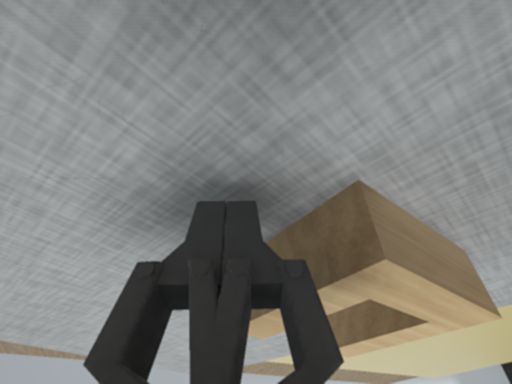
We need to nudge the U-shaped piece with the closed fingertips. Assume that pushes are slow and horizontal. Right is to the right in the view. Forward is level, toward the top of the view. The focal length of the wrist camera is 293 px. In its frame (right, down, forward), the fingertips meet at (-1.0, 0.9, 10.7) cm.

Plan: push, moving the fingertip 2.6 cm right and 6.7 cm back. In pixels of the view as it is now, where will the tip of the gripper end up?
(285, 293)

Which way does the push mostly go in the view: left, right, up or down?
down

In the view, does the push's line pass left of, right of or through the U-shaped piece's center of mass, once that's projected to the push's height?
Left of it

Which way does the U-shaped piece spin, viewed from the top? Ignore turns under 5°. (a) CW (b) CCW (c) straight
b
